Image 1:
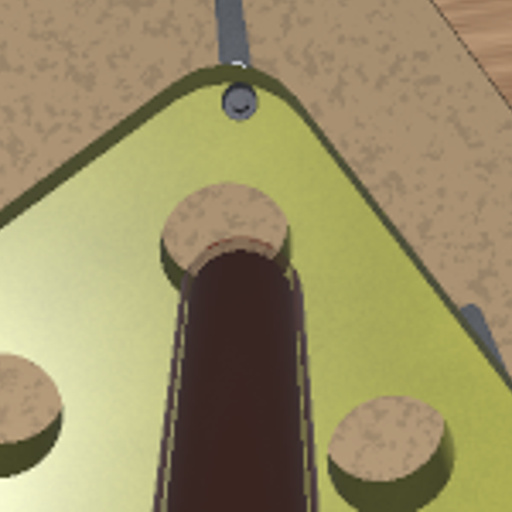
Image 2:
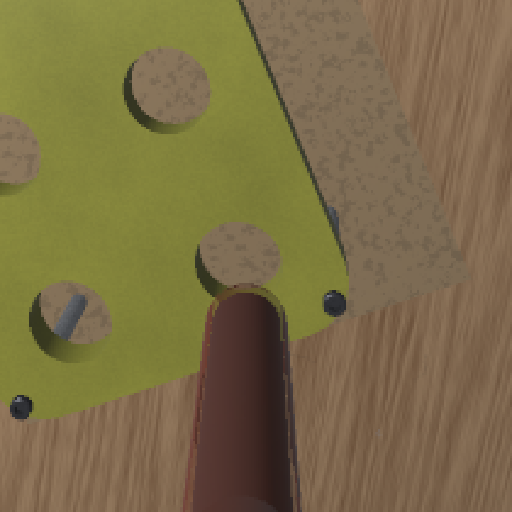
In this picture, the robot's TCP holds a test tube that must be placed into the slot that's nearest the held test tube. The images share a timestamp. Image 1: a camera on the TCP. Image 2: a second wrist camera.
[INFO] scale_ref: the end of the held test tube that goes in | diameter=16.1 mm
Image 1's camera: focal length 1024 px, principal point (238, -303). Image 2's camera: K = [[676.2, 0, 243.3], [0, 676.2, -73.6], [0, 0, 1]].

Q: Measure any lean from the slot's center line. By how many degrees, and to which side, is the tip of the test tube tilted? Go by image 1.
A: 4° to the right
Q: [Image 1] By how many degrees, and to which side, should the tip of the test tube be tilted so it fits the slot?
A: 4° to the left
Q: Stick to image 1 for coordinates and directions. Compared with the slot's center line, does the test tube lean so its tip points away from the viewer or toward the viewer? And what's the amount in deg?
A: 4° away
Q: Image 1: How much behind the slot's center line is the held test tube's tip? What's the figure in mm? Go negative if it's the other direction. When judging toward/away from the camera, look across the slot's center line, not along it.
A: -4
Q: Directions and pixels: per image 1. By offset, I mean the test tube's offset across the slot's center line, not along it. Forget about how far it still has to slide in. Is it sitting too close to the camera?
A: Yes
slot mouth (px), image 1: (226, 246)
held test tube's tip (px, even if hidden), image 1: (241, 294)
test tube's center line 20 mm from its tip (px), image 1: (238, 401)
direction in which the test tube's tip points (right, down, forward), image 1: [0.02, -0.01, 1.00]
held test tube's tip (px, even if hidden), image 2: (246, 321)
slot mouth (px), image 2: (238, 264)
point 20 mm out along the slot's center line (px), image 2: (227, 322)
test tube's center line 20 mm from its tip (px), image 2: (244, 392)
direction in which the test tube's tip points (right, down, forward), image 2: [0.02, -0.01, 1.00]
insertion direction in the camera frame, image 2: [0.10, -0.07, 0.99]
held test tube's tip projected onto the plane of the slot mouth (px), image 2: (253, 275)
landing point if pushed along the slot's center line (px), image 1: (235, 222)
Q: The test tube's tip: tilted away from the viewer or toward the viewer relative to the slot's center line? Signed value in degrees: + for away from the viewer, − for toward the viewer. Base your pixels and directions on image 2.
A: +4
